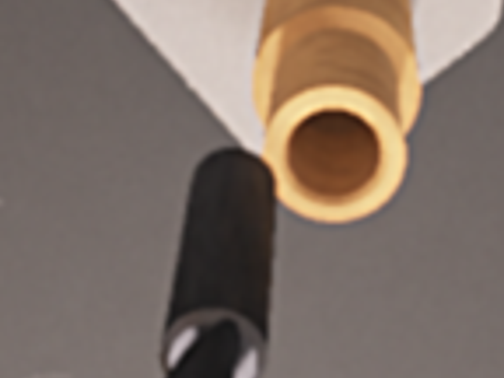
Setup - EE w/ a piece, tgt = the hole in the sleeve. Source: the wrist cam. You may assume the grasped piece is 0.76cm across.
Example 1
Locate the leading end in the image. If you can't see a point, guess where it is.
[234, 183]
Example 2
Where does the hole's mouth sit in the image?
[333, 154]
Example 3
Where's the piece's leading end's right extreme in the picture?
[269, 187]
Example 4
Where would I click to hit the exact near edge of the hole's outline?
[338, 109]
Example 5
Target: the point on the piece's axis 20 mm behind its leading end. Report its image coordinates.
[222, 287]
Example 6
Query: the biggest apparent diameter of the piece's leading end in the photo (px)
70 px
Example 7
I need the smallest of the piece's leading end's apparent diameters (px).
64 px
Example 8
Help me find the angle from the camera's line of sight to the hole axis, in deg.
21 degrees
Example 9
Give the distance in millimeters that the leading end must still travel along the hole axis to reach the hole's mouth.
7.7 mm
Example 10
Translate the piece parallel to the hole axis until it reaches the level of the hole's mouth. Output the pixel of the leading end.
[240, 152]
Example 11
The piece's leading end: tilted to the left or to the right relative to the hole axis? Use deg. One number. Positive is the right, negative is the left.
-1
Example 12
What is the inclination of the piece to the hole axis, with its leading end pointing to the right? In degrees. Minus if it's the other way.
-1
